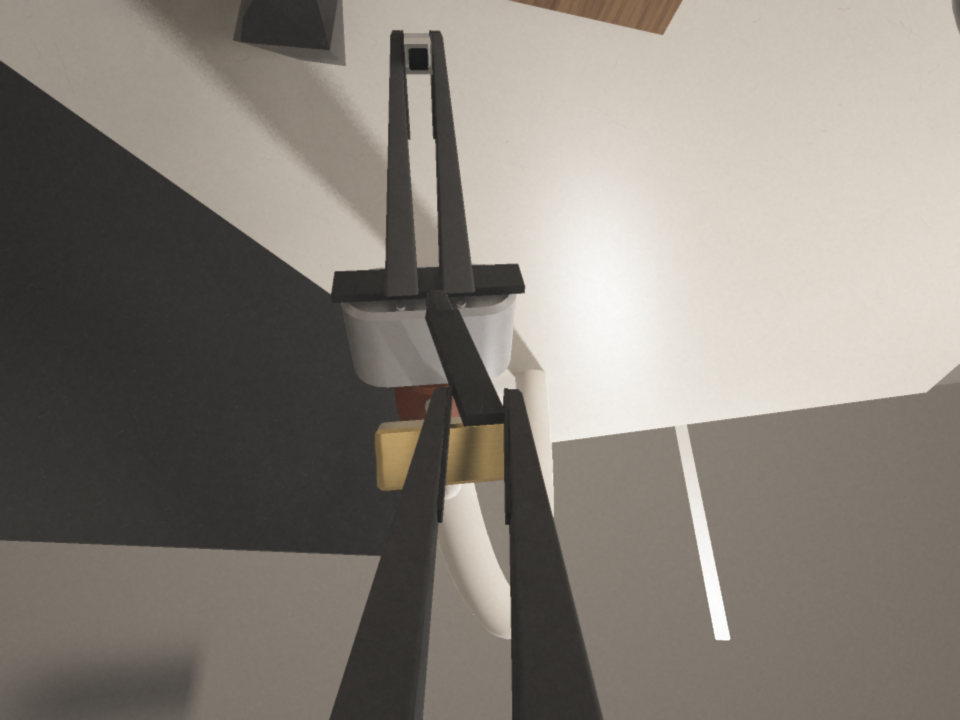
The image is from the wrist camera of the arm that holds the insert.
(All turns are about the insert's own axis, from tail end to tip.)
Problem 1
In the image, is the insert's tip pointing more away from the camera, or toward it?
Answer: Away
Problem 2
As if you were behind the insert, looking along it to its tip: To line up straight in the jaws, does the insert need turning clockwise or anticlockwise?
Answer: Anticlockwise
